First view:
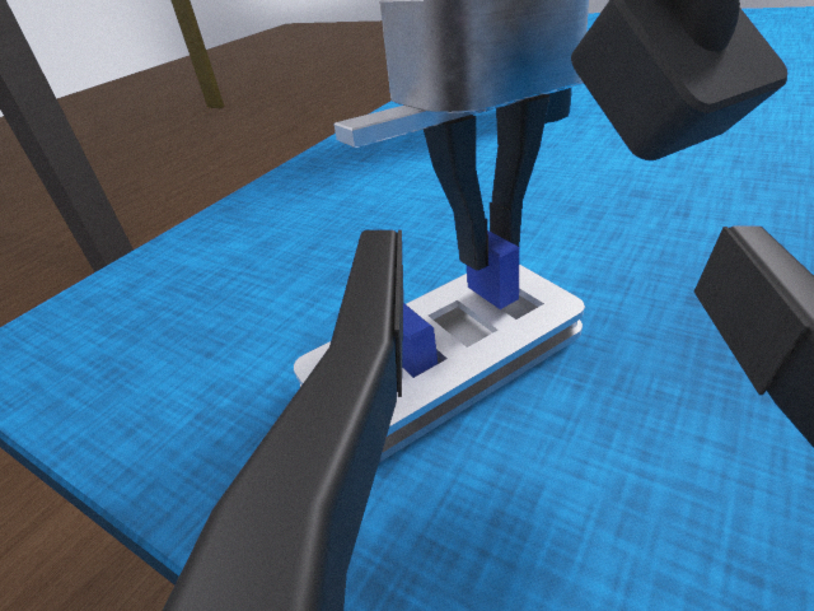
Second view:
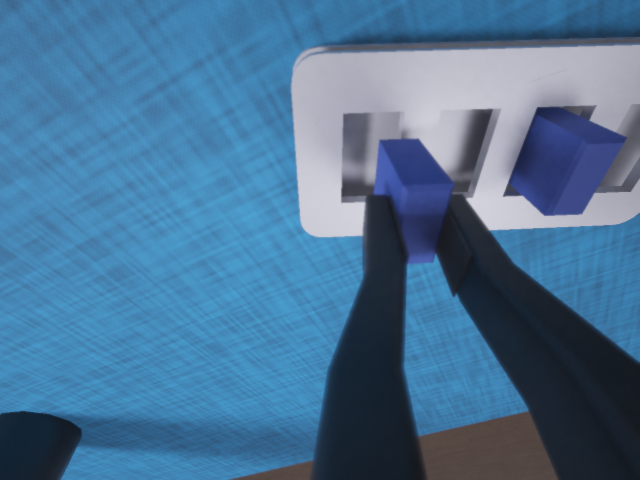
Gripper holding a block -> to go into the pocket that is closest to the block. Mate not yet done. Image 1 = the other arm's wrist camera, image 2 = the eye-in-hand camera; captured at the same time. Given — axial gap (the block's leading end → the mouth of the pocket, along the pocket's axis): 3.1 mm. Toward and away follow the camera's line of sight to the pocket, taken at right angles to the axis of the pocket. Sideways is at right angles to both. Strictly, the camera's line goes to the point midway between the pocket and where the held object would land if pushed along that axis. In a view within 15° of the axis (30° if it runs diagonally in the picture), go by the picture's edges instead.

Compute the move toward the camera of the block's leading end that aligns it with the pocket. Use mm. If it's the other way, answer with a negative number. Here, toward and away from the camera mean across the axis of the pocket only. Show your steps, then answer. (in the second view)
The second view: leading end at (393, 174), pocket at (370, 161)
The first view: leading end at (492, 294), pocket at (508, 297)
Let g be the gap along the axis, d the offset away from the second view's camera, and s the offset to the right in the second view
s ≈ 4.5 mm
In the second view it looks 6.3 mm out along the axis: 0.45 g + 0.89 d - 0.05 s = 6.3
In the first view it looks 1.1 mm out along the axis: 0.8 g + 0.21 d - 0.56 s = 1.1
Solving: g = 3.0 mm, d = 5.8 mm
So: +5.8
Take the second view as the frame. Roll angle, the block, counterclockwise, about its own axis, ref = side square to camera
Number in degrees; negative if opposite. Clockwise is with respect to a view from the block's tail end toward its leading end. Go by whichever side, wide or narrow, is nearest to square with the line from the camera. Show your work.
Across its leading end, its midline runs from (378, 175) to (407, 174)
Square to the camera, that would run from (379, 181) to (407, 167)
So it's rolled about 30° clockwise
So: -30
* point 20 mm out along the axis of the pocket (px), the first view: (508, 260)
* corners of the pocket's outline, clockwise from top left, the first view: (473, 291), (501, 277), (544, 303), (516, 320)
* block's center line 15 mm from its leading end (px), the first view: (491, 267)
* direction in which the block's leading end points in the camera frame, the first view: [0.12, 0.79, 0.60]
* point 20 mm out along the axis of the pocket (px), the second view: (383, 194)
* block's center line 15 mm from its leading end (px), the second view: (405, 200)
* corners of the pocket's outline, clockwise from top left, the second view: (343, 113), (405, 111), (392, 201), (340, 203)
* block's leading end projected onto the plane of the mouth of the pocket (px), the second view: (390, 170)
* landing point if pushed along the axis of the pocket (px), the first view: (492, 300)
